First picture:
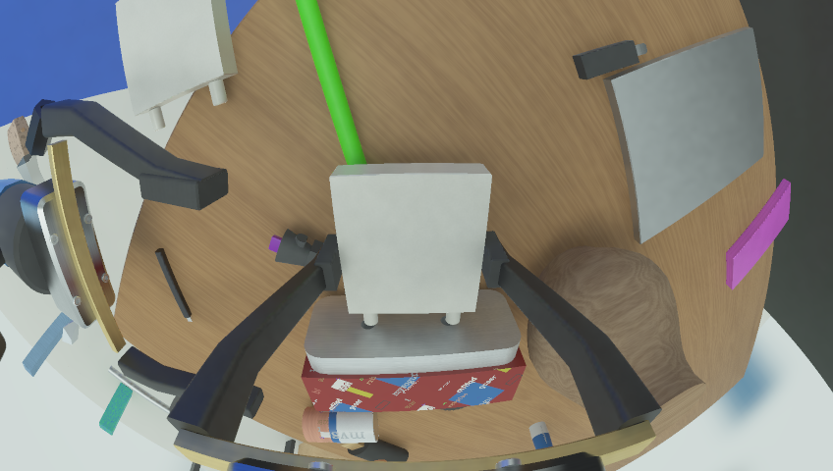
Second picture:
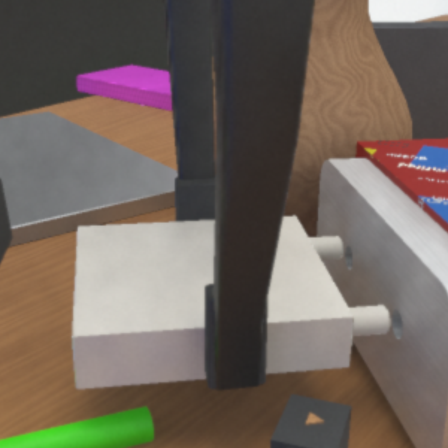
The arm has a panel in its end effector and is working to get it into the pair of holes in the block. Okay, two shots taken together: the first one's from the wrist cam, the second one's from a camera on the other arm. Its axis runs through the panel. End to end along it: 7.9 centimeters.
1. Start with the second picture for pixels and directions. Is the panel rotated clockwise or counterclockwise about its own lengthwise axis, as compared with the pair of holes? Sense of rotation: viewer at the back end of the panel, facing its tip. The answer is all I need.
clockwise
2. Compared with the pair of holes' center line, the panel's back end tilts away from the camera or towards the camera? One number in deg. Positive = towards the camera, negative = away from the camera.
0
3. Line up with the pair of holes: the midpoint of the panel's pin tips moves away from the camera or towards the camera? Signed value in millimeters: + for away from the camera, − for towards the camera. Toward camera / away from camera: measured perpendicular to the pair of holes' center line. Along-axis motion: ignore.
-1
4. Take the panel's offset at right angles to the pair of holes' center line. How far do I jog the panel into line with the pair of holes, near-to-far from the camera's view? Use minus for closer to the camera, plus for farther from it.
-1 mm
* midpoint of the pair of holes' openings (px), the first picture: (408, 322)
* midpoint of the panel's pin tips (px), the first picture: (412, 321)
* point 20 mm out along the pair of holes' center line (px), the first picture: (407, 292)
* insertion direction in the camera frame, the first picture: [0.01, 0.87, 0.50]
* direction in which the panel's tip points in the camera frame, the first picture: [0.01, 0.87, 0.50]
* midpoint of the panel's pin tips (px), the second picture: (361, 280)
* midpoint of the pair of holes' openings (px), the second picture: (370, 287)
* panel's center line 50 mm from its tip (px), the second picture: (184, 291)
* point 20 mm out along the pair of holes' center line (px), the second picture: (301, 292)
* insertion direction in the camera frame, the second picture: [0.99, -0.04, 0.16]
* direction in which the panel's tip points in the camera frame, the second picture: [0.99, -0.04, 0.16]
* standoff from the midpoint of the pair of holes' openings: 2 mm
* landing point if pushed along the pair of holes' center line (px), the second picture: (369, 280)
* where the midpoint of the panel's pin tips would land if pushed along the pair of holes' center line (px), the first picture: (412, 324)
